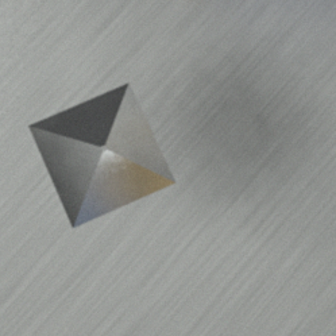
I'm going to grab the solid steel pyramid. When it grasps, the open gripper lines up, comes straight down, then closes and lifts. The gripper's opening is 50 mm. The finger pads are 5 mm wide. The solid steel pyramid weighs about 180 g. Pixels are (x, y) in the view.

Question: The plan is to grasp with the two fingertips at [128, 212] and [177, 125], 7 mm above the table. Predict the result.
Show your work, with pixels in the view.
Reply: Way in: clear.
The fingers overlap it by 1 mm from their tips.
They meet a corner or a slope.
That's too steep for friction to hold.
Answer: It slips out as the fingers close.
